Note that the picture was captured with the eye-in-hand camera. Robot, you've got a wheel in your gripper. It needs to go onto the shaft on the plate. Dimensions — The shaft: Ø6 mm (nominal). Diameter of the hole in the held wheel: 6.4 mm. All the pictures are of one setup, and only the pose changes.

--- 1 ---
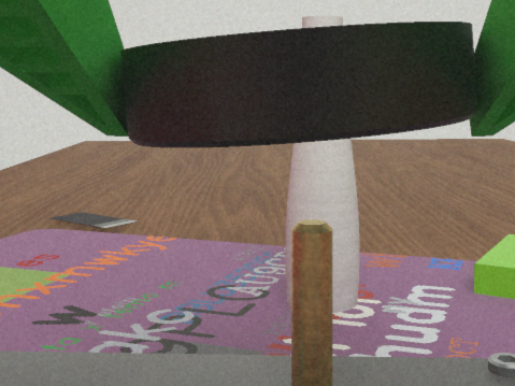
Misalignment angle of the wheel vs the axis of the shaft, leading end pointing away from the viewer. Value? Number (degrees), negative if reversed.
1
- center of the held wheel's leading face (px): (303, 126)
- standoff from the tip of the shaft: 13.5 mm

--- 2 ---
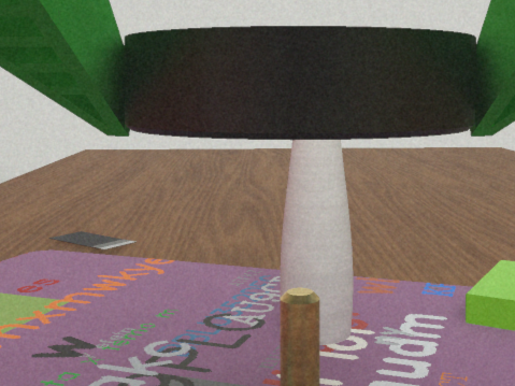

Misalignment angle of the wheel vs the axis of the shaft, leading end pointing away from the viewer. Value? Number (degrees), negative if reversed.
0
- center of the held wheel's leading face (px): (299, 126)
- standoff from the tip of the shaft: 24.8 mm
